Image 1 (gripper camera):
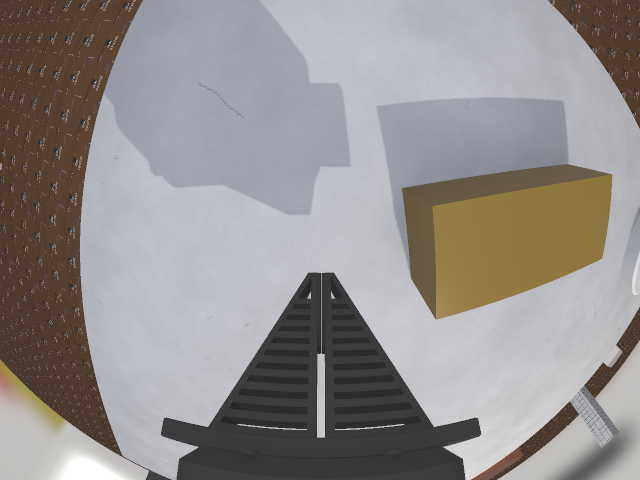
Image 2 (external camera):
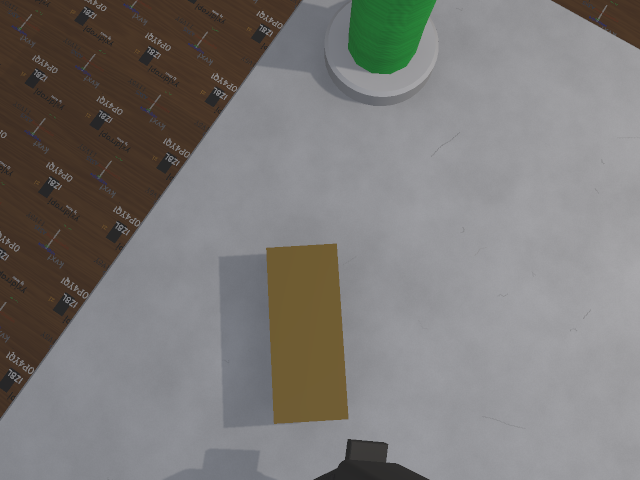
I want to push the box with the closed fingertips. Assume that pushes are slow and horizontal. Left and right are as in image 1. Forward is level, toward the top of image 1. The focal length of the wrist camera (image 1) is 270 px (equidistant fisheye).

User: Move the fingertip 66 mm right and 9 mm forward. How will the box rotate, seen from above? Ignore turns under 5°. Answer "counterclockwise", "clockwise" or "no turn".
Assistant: no turn

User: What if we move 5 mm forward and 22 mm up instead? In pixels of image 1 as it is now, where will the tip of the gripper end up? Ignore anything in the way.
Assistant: [321, 298]

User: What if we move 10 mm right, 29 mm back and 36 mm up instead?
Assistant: [349, 393]

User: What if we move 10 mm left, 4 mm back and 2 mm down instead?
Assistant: [297, 285]

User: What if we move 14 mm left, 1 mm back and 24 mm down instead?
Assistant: [292, 257]

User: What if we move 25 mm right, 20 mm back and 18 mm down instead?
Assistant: [371, 296]

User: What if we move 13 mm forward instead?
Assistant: [321, 249]
